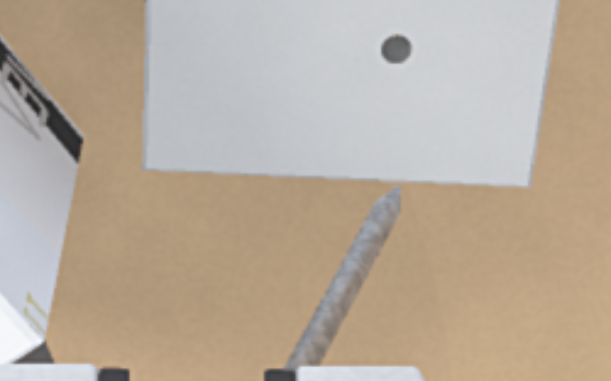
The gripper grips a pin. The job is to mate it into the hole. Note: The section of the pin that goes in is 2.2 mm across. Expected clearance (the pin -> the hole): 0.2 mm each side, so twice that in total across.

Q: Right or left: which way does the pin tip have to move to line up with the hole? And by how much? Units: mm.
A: 1.4 mm right
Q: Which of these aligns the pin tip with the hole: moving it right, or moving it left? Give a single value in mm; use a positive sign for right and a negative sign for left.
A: +1.4
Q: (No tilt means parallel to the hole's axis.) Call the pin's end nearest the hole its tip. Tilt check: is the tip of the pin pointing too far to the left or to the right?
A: right
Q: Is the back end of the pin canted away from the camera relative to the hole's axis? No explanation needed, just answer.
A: yes
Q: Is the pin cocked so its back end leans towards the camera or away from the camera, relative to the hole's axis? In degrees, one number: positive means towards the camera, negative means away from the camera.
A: -5.3
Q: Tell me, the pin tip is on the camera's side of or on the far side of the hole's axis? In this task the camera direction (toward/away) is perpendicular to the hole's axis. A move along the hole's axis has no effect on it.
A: far side
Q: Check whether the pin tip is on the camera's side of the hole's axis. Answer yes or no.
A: no
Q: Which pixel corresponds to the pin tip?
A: (399, 186)
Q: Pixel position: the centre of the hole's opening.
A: (396, 49)
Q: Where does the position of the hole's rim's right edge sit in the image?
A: (411, 46)
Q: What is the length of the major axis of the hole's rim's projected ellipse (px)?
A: 31
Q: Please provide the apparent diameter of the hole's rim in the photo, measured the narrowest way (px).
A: 29
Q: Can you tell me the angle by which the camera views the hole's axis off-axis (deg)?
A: 21.8
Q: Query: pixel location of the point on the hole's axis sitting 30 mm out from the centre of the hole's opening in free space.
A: (422, 212)
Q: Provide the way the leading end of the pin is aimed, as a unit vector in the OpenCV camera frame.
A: [0.38, -0.65, 0.66]
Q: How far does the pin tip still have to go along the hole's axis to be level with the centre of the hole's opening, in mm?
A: 11.6 mm
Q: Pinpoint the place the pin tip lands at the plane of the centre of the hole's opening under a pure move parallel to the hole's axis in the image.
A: (391, 126)
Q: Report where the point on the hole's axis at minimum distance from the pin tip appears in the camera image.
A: (405, 105)
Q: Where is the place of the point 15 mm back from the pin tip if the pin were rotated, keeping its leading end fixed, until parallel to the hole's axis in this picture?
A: (411, 276)
